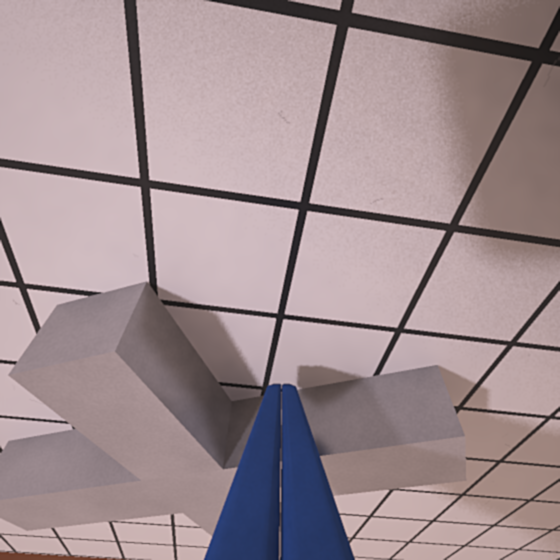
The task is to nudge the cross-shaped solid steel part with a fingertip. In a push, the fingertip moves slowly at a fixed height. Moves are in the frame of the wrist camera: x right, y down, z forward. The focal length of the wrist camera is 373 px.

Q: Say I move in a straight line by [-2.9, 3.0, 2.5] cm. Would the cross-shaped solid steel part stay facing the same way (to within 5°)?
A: Yes.

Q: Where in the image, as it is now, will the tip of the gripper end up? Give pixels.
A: [200, 455]

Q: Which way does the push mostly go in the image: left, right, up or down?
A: left

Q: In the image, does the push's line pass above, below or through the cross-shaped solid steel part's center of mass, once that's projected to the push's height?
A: Through it

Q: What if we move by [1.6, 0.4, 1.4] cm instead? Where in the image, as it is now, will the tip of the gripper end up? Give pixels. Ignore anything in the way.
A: [329, 391]

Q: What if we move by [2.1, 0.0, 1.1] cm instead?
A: [346, 381]

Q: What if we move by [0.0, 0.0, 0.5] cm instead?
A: [282, 387]

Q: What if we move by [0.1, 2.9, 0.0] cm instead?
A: [285, 492]

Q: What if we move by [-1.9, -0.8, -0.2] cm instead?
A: [217, 367]

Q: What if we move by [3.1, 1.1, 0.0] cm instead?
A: [387, 428]

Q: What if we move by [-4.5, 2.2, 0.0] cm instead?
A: [127, 466]
